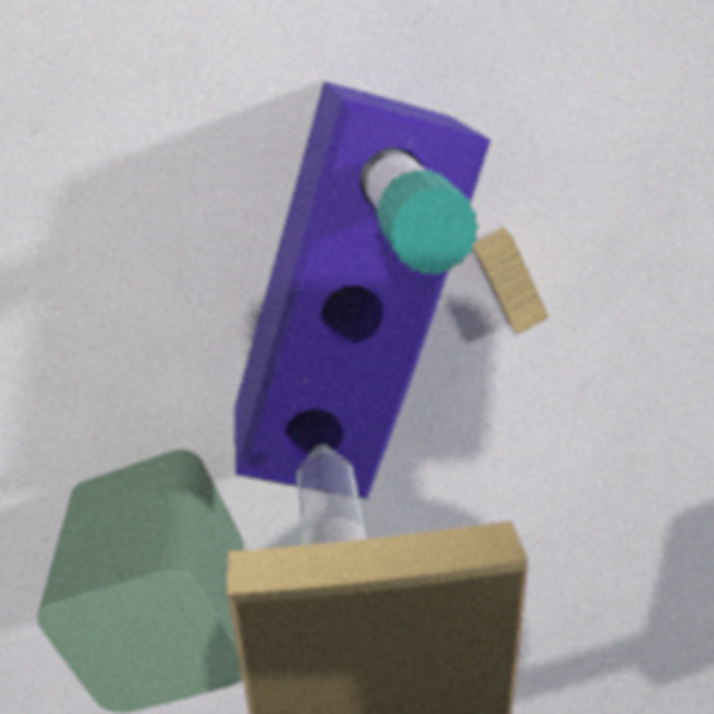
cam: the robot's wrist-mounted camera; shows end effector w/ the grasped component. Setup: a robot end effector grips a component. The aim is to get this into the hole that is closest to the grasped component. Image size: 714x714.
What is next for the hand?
Move the component 1.0 mm to the left. Then slide it straight in.
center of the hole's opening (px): [313, 435]
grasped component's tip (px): [321, 450]
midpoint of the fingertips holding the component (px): [348, 628]
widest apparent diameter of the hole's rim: 61 px
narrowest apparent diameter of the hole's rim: 51 px
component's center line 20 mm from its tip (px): [328, 502]
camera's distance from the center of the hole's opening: 19.4 cm
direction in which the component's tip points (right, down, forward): [-0.01, -0.34, 0.94]
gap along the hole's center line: 6.8 mm
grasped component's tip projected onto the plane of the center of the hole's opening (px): [318, 435]
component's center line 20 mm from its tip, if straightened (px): [331, 501]
